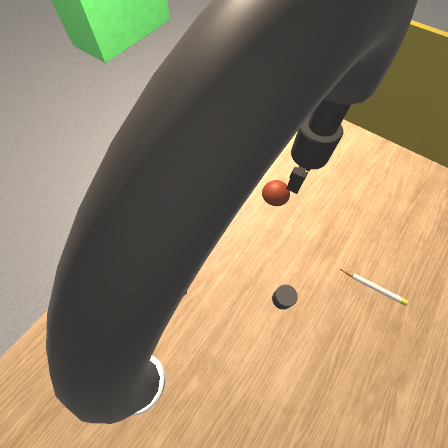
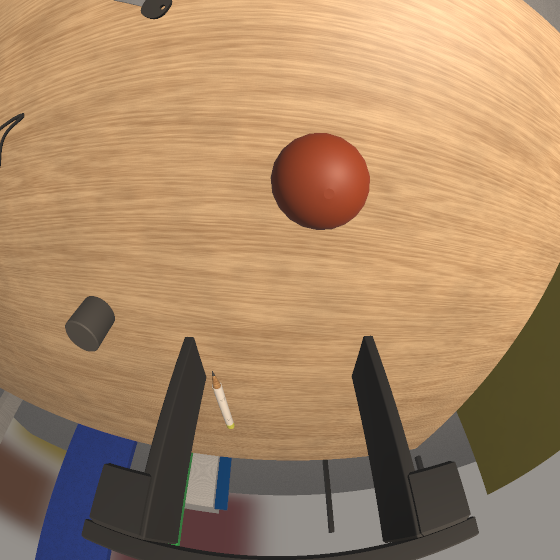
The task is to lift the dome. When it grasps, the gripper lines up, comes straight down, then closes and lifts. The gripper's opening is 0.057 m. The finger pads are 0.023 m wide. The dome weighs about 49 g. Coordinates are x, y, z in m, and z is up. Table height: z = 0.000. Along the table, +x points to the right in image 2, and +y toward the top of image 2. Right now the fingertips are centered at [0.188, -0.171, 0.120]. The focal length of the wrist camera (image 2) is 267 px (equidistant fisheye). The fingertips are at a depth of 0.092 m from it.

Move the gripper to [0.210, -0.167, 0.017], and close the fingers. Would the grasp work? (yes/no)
no
